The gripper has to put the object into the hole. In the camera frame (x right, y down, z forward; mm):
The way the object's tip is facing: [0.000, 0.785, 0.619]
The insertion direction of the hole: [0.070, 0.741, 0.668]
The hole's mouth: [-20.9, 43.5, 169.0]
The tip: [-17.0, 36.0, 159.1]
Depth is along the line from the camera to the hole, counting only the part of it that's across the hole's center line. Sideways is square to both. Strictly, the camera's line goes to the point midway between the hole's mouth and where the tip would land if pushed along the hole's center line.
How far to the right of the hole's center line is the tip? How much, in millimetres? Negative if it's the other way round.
4
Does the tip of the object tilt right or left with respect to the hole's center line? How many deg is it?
Left, 5°
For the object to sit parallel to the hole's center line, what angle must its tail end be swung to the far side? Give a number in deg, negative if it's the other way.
-2
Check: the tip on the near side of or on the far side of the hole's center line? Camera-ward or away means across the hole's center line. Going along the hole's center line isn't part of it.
Near side
